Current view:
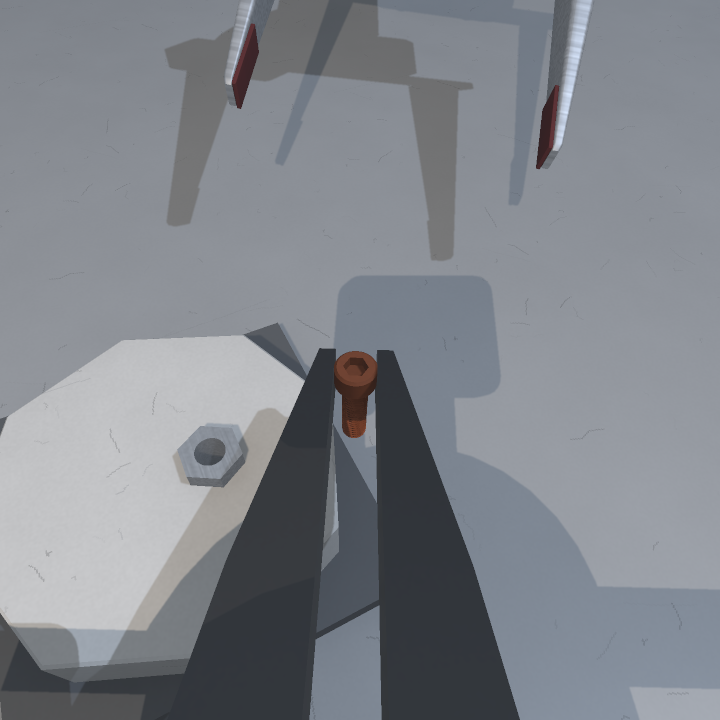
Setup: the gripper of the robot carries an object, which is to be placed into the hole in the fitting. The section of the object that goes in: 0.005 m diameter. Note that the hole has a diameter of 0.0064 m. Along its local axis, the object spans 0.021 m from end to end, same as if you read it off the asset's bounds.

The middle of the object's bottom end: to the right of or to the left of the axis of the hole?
Right

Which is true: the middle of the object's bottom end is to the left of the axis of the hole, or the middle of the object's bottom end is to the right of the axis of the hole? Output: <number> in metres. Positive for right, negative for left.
0.0297

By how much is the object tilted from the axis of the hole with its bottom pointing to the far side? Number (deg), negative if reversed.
0

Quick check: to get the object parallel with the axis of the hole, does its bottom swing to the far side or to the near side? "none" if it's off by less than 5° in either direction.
none

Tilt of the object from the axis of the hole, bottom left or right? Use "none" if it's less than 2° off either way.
none
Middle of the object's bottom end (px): (354,428)
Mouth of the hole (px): (209,451)
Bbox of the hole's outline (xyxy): [194, 438, 225, 465]
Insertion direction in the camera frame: [-0.02, 0.61, 0.79]
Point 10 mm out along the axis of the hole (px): (199,426)
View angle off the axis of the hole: 31°
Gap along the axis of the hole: 0.0049 m
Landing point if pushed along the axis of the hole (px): (353,439)
